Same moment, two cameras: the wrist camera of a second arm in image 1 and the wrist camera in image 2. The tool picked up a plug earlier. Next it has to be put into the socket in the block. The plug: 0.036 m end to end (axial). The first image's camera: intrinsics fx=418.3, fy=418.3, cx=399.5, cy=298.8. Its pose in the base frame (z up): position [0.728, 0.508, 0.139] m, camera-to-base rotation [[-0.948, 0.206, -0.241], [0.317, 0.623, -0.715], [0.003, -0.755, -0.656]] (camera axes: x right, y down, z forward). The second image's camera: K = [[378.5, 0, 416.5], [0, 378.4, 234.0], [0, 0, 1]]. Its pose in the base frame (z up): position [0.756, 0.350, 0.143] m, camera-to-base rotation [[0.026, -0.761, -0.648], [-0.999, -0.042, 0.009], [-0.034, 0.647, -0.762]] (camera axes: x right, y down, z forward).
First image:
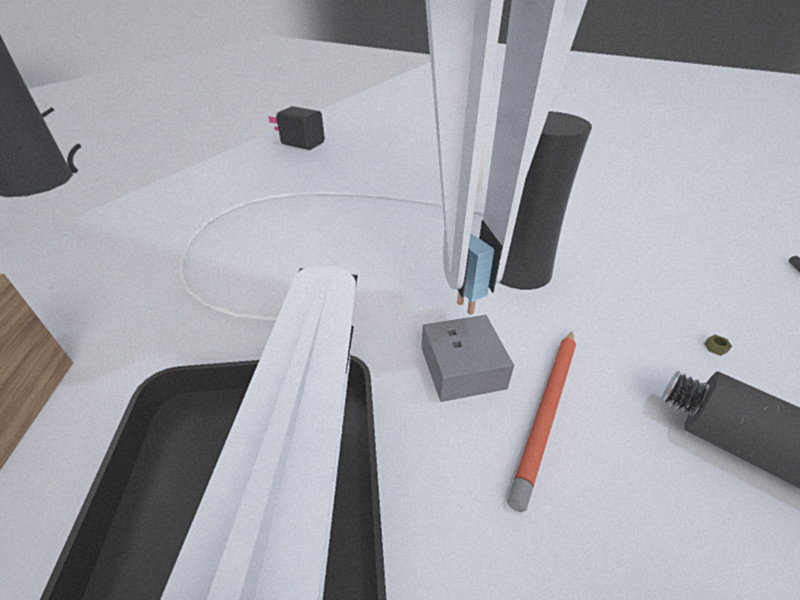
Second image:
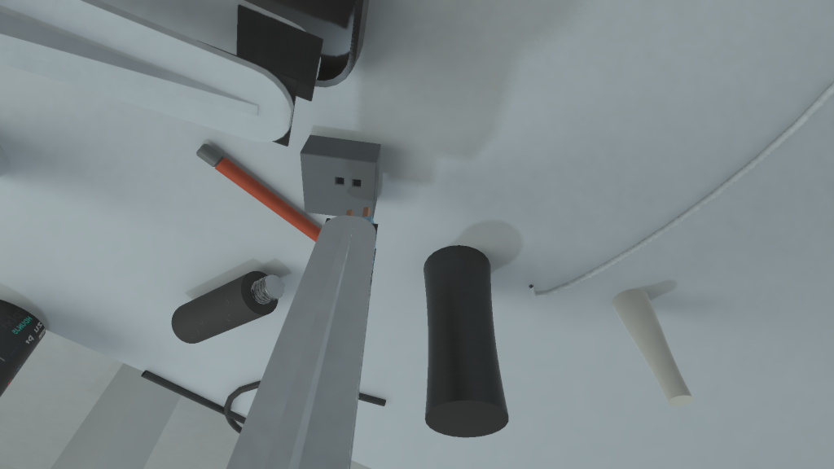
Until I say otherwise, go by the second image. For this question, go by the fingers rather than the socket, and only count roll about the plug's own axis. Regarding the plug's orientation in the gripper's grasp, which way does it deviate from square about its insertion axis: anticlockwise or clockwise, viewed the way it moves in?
Anticlockwise
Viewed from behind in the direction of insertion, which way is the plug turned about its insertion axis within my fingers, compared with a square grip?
Anticlockwise
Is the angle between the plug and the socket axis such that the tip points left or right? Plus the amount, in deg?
2° left
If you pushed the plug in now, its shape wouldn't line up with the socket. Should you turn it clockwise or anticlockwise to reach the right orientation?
Turn it clockwise.
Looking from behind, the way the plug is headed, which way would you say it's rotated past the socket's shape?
Counterclockwise.
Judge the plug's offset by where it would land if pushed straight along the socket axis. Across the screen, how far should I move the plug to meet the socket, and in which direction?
7.9 mm to the left
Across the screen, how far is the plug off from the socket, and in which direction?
7.9 mm to the right
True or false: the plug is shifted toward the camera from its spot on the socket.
False
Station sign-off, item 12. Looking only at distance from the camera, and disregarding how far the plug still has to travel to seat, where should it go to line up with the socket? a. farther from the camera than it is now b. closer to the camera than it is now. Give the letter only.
b
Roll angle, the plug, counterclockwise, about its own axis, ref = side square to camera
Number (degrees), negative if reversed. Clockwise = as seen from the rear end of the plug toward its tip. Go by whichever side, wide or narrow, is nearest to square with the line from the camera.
25
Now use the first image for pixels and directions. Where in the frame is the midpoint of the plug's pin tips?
(465, 308)
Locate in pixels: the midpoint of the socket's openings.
(454, 337)
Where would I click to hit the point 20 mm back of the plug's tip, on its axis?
(469, 273)
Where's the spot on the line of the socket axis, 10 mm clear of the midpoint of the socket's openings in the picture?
(456, 322)
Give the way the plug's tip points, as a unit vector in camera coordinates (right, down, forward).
[0.00, 0.78, 0.63]
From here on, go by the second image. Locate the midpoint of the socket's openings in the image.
(348, 182)
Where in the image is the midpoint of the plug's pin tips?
(358, 210)
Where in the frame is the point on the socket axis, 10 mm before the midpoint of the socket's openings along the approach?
(344, 194)
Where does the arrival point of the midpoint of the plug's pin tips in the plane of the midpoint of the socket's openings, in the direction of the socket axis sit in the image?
(362, 195)
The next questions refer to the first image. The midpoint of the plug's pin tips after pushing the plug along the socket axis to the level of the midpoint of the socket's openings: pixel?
(462, 326)
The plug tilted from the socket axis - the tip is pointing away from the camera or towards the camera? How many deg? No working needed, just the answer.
2° towards
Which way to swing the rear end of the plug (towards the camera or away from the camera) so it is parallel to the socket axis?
towards
